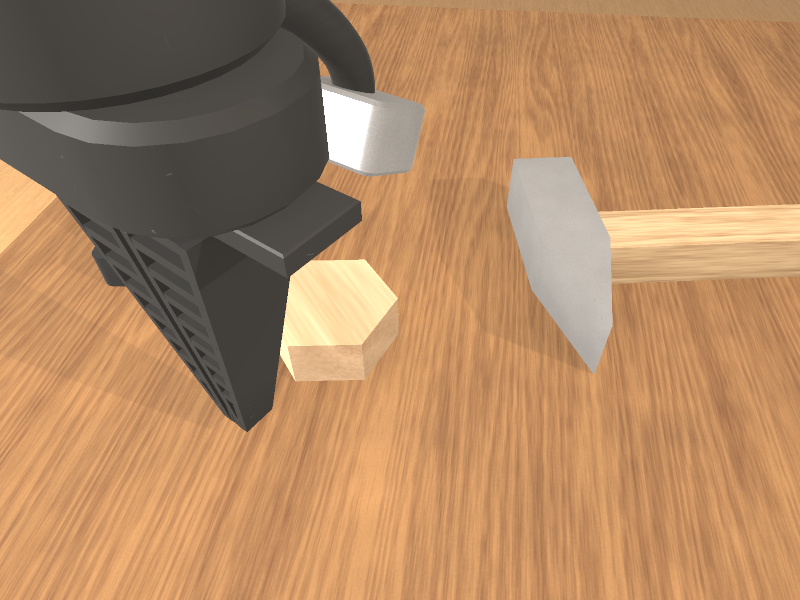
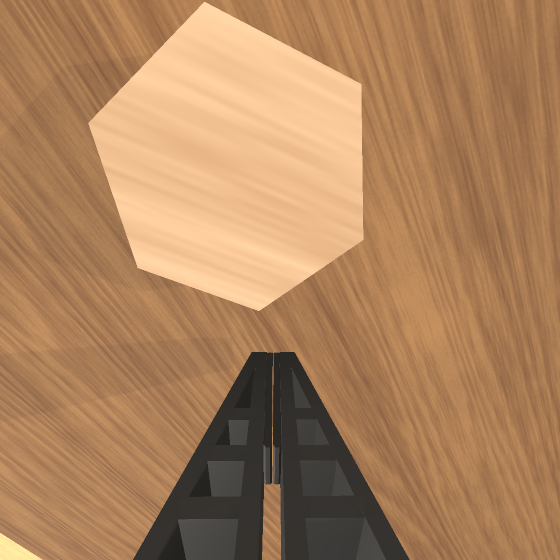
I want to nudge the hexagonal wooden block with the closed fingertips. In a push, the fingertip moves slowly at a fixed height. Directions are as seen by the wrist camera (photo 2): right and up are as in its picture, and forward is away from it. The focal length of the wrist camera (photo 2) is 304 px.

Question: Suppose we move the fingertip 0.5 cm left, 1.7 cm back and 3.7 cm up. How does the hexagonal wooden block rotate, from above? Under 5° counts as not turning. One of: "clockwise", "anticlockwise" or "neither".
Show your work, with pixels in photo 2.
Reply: The push goes from (273, 368) to (250, 243).
In photo 2, it goes mostly up.
The center of mass is at (242, 180).
The push's line passes through the center of mass.
Pushing up, through the center of mass, slides it with almost no turn.
Answer: neither
